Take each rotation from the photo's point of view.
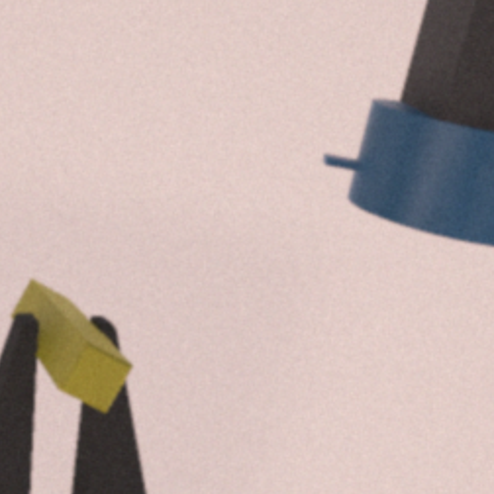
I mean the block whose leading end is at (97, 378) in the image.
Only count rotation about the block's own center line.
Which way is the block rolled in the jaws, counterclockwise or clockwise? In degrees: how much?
25 deg clockwise
